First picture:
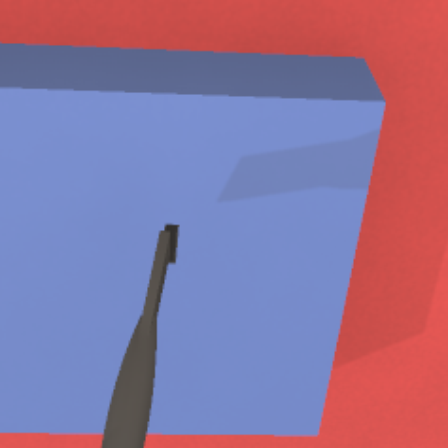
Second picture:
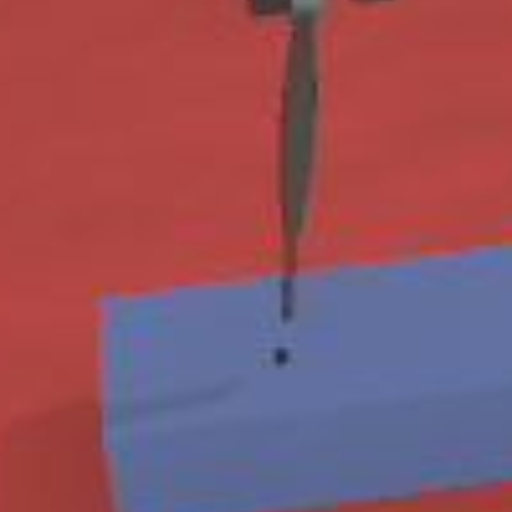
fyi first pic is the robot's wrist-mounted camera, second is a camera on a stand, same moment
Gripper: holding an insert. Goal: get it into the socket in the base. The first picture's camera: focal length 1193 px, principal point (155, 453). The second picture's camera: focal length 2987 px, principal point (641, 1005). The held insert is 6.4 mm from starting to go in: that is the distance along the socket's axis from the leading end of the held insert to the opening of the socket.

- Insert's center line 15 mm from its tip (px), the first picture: (141, 358)
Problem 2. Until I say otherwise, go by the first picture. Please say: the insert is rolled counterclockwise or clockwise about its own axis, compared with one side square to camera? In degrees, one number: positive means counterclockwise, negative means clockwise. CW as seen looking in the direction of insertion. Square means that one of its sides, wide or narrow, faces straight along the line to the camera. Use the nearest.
6.2
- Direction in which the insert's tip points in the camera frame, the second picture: [-0.06, 0.99, 0.09]
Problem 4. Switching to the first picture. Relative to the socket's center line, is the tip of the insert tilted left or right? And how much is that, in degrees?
17.4 deg right
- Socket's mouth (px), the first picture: (170, 244)
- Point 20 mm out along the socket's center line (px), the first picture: (185, 340)
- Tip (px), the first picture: (165, 242)
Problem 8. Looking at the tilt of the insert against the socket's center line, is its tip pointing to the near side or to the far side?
Near side
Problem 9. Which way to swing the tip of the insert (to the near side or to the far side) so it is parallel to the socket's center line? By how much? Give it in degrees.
25.4 deg to the far side
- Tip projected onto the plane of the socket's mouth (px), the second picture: (294, 367)
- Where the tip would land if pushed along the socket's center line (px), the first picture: (161, 214)
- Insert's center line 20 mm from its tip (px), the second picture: (295, 153)
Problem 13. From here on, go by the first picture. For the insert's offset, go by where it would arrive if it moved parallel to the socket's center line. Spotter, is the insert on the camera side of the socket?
Yes
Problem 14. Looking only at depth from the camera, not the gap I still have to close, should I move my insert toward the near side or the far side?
Toward the far side.
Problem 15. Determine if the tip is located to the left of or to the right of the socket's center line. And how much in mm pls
1 mm left
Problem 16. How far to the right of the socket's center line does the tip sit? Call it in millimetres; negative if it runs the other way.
-1
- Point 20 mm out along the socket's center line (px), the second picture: (257, 202)
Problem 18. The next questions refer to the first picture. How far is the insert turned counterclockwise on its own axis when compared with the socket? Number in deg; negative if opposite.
2.7
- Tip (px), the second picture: (287, 318)
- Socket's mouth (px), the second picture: (281, 356)
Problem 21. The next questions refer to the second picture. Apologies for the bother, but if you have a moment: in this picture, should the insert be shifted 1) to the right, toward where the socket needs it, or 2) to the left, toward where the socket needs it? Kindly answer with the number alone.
2
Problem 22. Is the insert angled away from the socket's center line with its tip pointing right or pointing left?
Left
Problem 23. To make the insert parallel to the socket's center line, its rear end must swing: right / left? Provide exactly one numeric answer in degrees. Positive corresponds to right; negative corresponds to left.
-12.0
